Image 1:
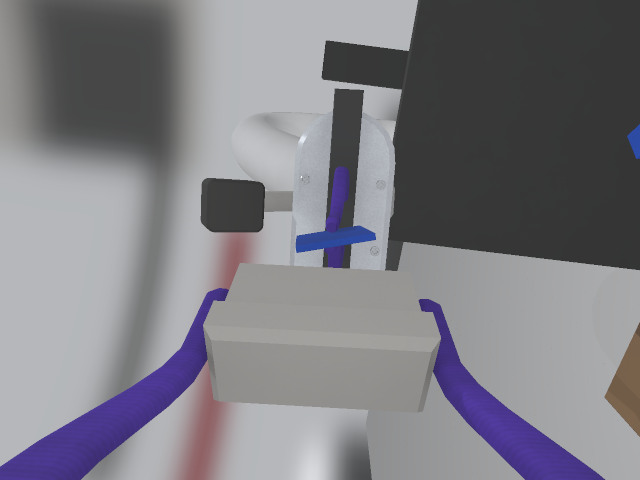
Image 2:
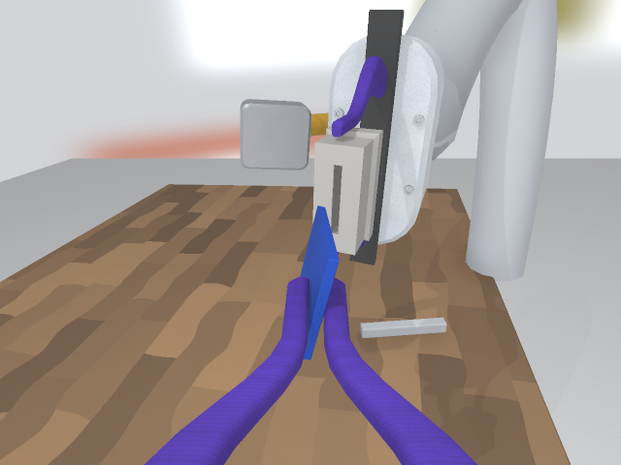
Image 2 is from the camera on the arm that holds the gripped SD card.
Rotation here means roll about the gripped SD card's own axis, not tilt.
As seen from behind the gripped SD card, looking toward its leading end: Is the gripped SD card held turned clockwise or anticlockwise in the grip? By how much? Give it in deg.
12.6° clockwise
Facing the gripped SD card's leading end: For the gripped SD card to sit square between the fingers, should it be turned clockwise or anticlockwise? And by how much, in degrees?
12.6° clockwise
